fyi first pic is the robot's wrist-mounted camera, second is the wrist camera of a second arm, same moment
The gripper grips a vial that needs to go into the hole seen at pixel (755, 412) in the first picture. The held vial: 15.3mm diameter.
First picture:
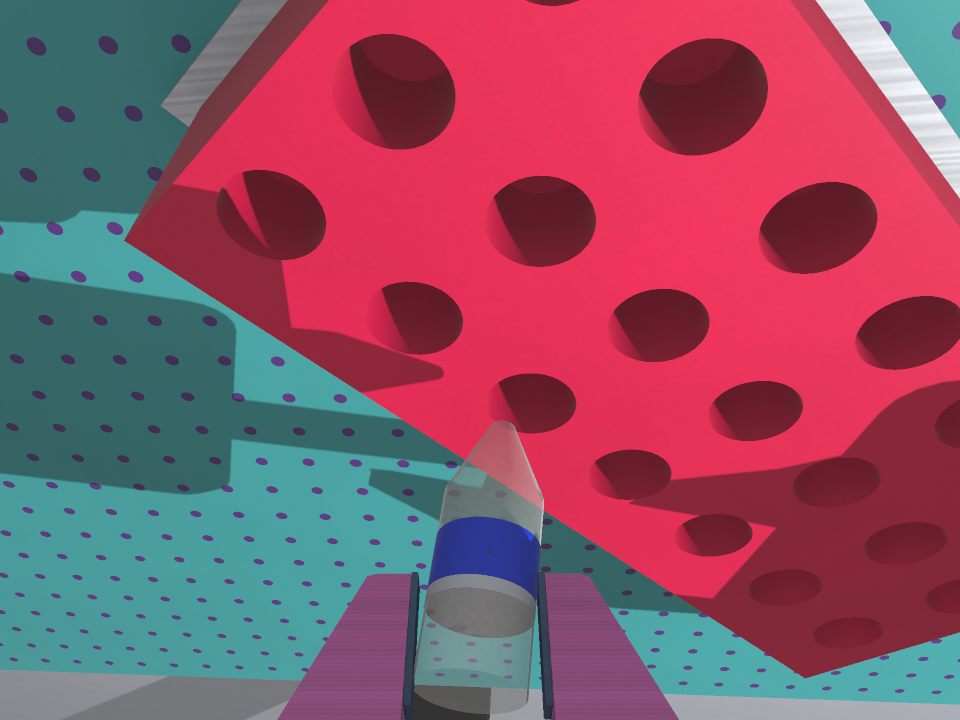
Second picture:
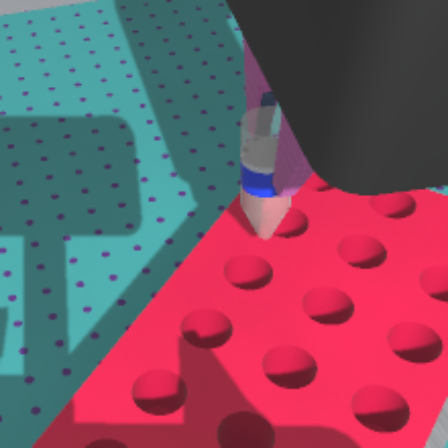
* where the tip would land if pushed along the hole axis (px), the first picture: [505, 380]
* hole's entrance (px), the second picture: [289, 366]
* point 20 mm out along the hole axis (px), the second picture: [298, 322]
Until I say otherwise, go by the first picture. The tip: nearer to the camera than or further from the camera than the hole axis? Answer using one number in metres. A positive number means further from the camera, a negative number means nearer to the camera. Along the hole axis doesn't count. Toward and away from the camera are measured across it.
-0.0138
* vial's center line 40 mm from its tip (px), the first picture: [472, 669]
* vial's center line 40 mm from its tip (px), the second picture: [268, 129]
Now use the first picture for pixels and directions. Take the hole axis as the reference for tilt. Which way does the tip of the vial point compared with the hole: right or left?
Right
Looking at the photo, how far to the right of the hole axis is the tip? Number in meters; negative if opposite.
-0.0419
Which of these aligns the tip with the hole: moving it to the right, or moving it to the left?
right
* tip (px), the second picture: [264, 235]
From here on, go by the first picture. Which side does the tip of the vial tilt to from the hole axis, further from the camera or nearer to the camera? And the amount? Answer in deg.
nearer, 2.2°
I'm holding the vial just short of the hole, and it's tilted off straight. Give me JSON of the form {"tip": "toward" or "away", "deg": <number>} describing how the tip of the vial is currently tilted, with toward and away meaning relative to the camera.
{"tip": "toward", "deg": 2.2}
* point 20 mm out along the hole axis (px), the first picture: [777, 507]
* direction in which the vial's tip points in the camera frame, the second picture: [0.10, 0.71, 0.70]
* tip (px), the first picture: [503, 427]
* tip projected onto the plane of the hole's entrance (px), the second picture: [261, 258]
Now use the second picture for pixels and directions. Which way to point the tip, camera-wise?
Away from the camera.
